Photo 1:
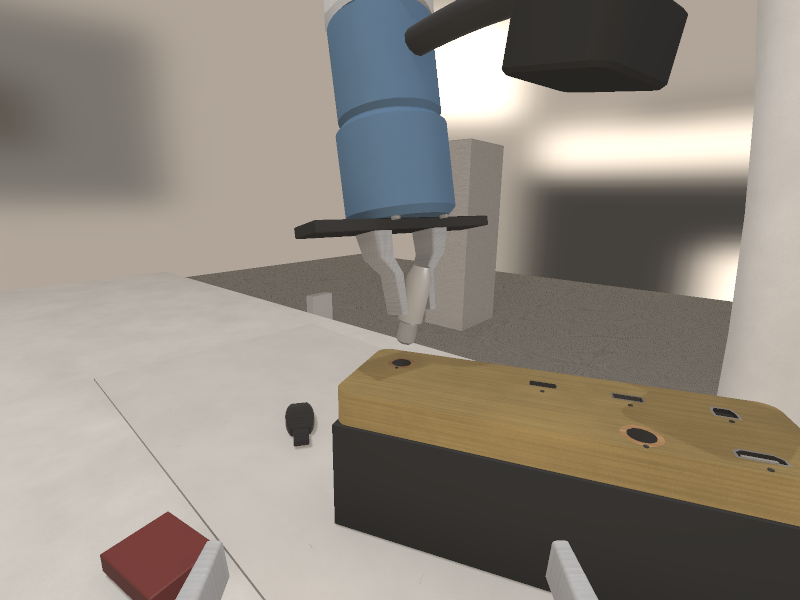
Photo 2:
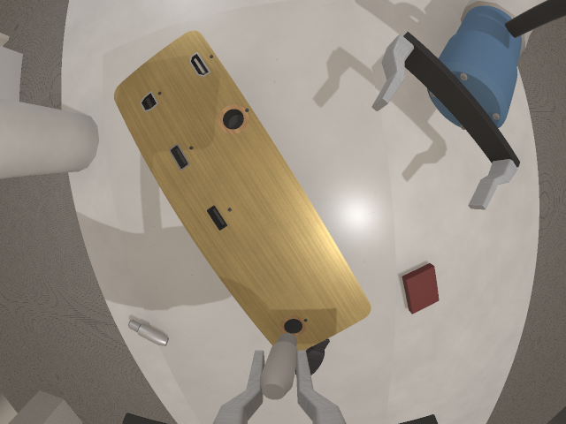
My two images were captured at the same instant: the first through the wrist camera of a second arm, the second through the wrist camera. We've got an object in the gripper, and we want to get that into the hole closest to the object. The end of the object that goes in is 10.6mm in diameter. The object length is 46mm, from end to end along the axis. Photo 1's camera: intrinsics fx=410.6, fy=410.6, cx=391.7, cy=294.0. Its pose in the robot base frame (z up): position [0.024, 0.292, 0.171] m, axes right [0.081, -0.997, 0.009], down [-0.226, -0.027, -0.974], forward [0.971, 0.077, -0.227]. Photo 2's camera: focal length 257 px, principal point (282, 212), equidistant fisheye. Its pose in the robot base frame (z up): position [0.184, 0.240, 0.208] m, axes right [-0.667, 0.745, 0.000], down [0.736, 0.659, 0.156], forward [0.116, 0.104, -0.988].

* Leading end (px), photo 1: (404, 342)
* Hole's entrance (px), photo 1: (401, 362)
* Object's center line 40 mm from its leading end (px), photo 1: (419, 275)
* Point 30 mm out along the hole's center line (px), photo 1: (402, 312)
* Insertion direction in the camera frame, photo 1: [-0.01, 0.97, 0.23]
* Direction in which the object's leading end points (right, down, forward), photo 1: [-0.20, 0.95, 0.24]
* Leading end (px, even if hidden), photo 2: (287, 339)
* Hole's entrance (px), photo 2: (293, 326)
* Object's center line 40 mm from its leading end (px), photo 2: (275, 383)
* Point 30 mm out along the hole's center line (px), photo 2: (295, 359)
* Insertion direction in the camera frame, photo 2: [0.00, -0.16, 0.99]
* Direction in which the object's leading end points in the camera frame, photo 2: [0.14, -0.02, 0.99]
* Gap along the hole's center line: 11.3 mm
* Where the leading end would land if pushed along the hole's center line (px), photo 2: (287, 328)
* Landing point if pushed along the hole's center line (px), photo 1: (404, 360)
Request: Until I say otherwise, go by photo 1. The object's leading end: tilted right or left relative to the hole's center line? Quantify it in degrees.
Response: Left, 11°
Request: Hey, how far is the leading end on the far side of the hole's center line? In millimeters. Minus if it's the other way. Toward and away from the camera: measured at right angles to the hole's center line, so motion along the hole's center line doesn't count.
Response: 3.3
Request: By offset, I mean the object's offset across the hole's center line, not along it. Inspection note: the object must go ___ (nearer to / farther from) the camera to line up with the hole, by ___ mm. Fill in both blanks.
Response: Nearer to, 3.3 mm
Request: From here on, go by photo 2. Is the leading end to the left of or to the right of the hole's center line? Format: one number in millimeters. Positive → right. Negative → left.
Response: -3.4
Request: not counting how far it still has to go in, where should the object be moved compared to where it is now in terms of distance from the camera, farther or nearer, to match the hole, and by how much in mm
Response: nearer, 1.4 mm
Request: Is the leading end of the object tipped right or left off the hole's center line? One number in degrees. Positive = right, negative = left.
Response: 8
